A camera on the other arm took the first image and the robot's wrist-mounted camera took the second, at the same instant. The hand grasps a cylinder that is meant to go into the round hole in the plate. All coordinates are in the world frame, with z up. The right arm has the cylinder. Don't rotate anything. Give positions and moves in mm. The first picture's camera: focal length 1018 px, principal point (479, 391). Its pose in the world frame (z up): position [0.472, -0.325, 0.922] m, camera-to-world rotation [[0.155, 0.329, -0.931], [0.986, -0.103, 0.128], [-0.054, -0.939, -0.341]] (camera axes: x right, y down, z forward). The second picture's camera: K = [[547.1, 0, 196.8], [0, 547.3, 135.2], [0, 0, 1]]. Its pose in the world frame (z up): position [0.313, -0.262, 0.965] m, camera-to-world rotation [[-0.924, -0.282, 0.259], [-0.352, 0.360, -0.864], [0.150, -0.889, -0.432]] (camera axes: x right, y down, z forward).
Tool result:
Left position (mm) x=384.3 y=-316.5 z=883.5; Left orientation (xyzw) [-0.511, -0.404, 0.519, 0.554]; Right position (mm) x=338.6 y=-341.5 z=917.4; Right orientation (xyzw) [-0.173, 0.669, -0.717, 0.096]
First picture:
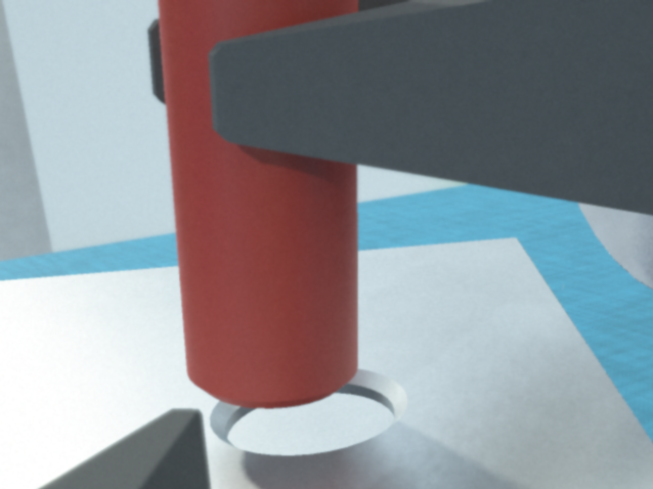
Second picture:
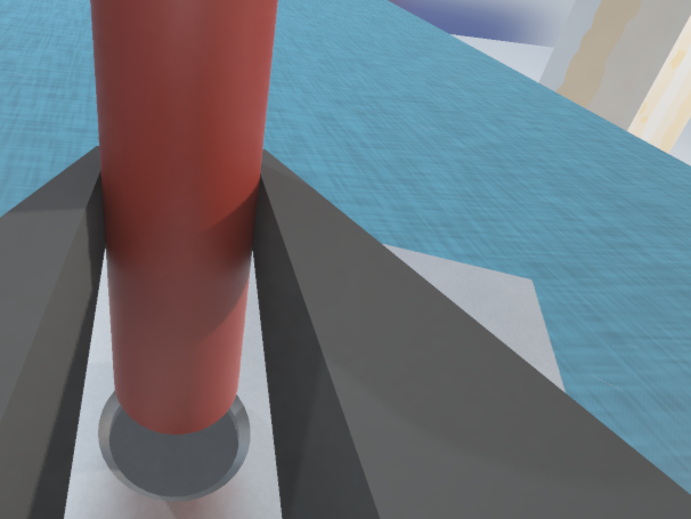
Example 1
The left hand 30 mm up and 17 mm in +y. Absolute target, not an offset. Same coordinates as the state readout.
x=384.3 y=-299.5 z=913.5
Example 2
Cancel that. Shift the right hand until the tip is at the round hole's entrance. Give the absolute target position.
x=336.2 y=-337.1 z=911.7
